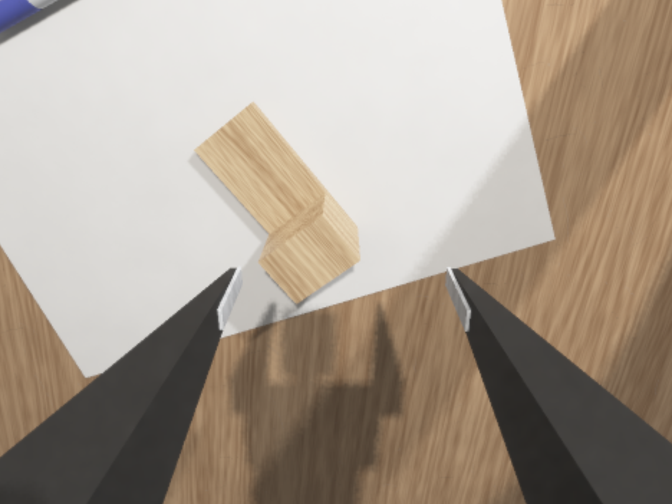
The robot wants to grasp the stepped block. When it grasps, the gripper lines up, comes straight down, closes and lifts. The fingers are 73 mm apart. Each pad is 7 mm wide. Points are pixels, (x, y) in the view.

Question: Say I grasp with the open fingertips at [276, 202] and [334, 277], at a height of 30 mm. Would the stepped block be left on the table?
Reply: No.
